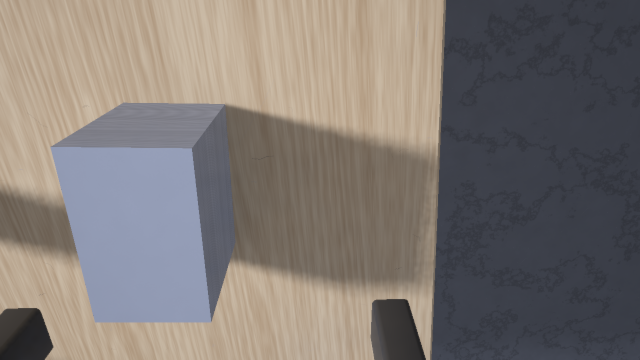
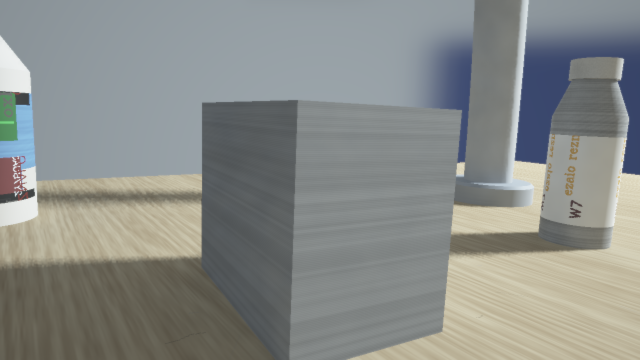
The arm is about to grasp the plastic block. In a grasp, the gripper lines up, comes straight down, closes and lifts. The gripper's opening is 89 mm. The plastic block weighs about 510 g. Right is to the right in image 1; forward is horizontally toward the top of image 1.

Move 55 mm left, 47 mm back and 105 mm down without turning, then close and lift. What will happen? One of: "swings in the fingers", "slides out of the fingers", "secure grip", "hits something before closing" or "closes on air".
secure grip

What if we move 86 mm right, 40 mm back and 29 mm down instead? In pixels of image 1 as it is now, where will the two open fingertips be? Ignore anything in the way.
[348, 350] and [581, 344]
